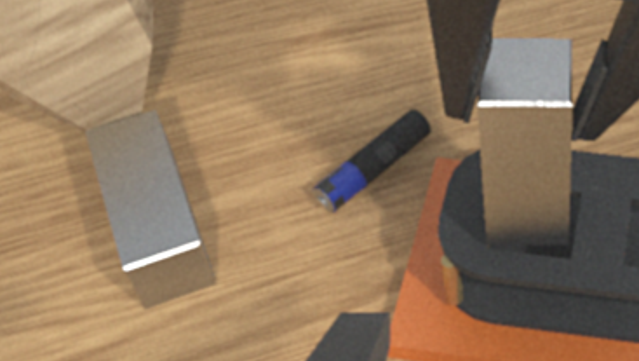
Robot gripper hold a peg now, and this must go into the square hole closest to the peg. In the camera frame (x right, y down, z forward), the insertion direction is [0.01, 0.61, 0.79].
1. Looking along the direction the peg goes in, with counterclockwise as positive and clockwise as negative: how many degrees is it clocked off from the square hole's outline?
8°
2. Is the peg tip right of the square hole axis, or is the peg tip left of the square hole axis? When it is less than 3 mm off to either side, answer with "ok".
ok
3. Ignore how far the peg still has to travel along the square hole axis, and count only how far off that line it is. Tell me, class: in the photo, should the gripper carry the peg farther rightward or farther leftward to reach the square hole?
It should carry it farther rightward.
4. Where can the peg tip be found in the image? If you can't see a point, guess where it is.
(528, 213)
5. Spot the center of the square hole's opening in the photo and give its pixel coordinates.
(535, 220)
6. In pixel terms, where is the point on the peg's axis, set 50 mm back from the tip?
(526, 91)
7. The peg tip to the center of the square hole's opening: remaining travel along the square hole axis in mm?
2.5 mm
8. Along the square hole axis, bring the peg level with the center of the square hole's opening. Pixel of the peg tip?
(528, 219)
